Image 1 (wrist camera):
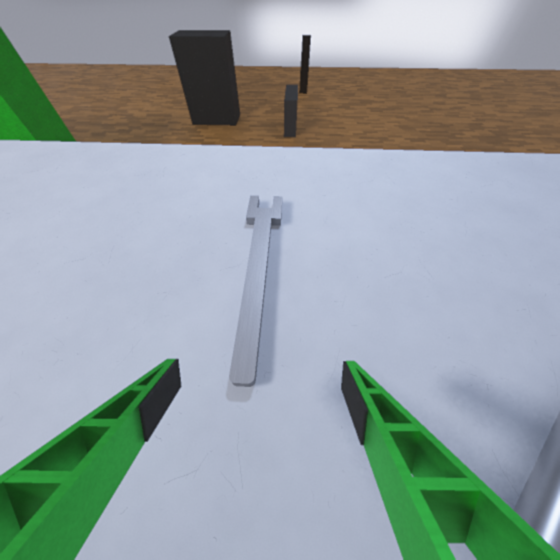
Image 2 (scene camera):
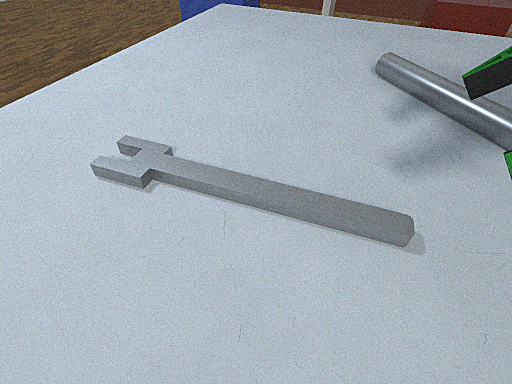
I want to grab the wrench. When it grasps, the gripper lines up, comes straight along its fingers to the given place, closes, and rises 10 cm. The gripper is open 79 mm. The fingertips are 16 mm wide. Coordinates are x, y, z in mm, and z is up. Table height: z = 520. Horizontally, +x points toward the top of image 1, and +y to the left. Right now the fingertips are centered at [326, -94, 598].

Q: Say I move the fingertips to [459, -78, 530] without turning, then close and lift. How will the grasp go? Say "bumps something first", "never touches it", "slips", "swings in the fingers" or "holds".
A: holds

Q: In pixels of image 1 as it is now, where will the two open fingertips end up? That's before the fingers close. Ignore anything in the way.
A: [218, 258] and [292, 259]
